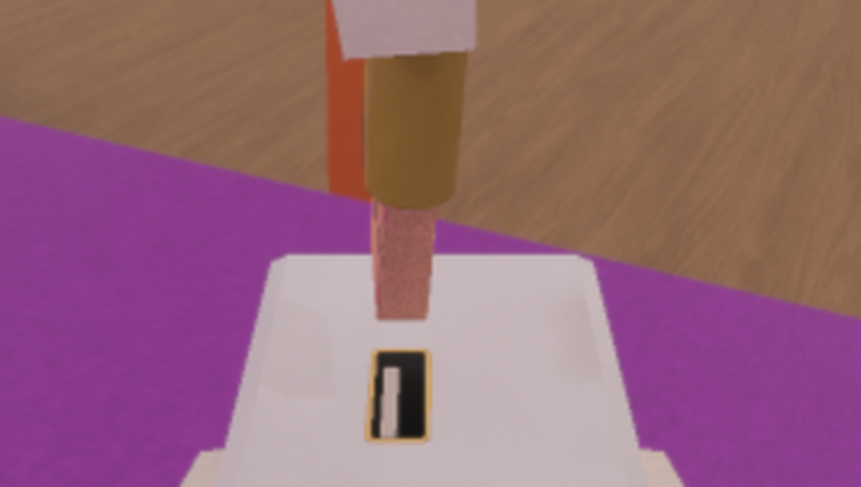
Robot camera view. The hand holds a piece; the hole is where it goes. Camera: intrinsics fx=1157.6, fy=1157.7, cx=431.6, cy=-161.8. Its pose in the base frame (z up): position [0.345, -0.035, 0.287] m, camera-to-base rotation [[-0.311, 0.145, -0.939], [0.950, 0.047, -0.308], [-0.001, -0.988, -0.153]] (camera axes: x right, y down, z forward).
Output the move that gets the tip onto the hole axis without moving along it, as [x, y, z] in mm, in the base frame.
[0.0, 0.1, 0.0]

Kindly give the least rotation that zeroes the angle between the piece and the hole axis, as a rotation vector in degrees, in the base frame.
[6, -4, 0]

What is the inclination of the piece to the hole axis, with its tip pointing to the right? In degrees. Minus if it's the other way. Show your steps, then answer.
Tip at (397, 277)
20 mm back along its center line: (412, 80)
If it were straight, that would be at (396, 69)
The difference has a component of 16.2 px to the right
At about 11.52 px/mm, that's 16.2 / 11.52 = 1.4 mm
Its back end leans asin(1.4 / 20) = 4° that way, so its tip points to the left
So: -4

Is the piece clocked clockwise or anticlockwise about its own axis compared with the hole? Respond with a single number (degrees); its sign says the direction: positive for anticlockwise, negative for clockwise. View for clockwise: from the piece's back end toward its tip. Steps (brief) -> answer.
Across its tip, its midline runs from (372, 277) to (422, 277)
Matched to the hole, that would run from (372, 275) to (422, 279)
So it's rolled about 5° anticlockwise
So: 5

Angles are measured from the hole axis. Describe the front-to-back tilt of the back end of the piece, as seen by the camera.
Leaning toward the camera
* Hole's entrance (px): (399, 393)
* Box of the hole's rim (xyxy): [370, 351, 425, 439]
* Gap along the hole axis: 11.8 mm
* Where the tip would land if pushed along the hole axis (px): (398, 393)
